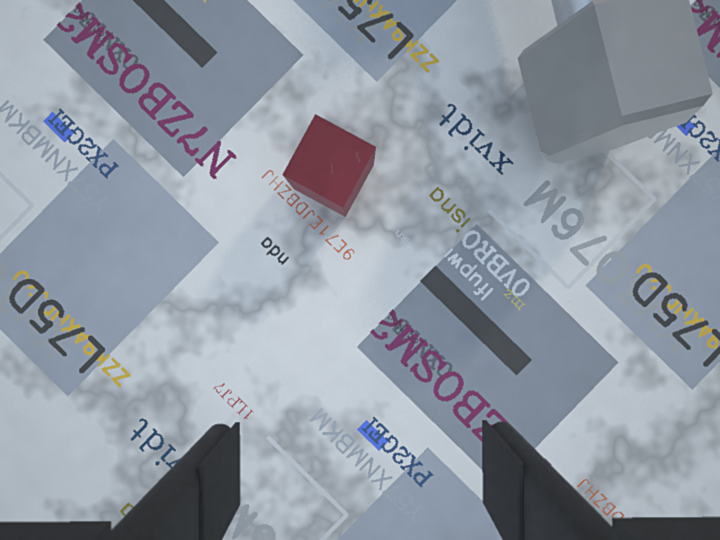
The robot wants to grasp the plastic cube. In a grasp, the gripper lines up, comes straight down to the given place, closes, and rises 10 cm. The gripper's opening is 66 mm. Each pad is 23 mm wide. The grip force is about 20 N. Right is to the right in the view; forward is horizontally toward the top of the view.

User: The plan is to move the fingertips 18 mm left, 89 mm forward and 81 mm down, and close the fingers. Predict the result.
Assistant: It's held firmly, and lifts cleanly.

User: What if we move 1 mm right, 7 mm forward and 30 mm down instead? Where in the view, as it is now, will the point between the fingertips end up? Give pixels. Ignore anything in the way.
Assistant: [363, 401]

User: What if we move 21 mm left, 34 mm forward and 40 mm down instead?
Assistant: [304, 320]

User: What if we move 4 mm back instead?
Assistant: [361, 478]

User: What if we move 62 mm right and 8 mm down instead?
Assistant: [571, 448]

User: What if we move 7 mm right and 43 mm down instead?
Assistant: [378, 409]

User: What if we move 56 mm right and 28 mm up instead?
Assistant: [631, 522]

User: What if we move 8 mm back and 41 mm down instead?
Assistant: [360, 431]
